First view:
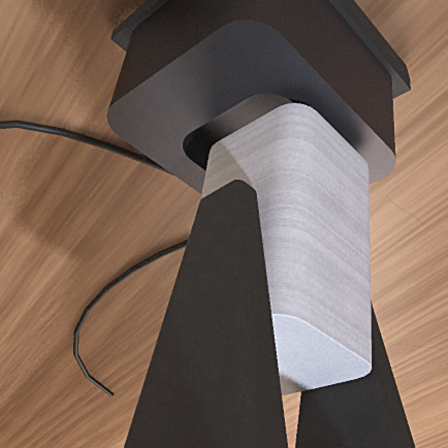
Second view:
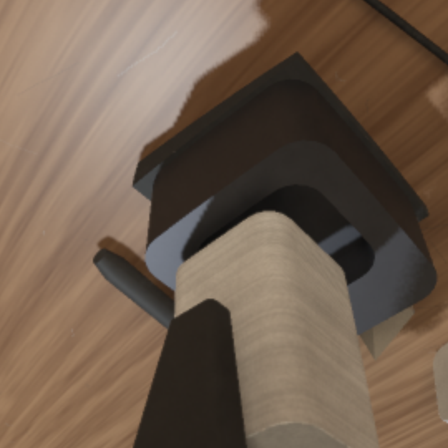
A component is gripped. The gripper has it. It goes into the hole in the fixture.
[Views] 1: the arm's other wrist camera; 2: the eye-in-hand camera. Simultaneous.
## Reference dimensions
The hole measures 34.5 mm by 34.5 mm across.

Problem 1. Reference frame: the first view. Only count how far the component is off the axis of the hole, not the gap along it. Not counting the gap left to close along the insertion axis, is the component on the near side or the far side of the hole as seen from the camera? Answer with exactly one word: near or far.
near

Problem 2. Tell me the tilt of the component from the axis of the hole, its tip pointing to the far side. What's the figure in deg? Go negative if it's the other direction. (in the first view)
1.2

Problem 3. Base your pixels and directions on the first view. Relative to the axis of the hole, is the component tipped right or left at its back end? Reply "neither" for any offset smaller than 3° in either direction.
neither
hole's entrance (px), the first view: [265, 155]
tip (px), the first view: [289, 162]
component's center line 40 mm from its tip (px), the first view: [277, 303]
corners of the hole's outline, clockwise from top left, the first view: [169, 144], [272, 83], [359, 166], [259, 211]
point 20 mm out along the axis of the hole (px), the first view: [258, 218]
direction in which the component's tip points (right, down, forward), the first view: [0.07, -0.82, 0.57]
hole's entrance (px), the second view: [287, 258]
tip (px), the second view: [261, 277]
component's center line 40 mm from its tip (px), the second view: [274, 421]
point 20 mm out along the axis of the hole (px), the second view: [295, 319]
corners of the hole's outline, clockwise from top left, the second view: [183, 254], [301, 172], [386, 262], [275, 327]
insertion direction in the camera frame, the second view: [-0.06, -0.77, 0.64]
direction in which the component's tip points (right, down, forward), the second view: [-0.07, -0.78, 0.62]
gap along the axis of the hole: 4 mm
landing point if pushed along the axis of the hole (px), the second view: [260, 266]
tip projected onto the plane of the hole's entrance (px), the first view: [290, 150]

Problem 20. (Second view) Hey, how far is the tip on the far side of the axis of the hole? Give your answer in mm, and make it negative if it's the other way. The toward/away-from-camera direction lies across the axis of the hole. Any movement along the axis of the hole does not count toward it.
2

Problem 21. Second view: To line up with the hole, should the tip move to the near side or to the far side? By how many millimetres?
near side, 2 mm

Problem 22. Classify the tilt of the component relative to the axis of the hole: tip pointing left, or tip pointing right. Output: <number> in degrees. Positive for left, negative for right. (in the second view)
0.1
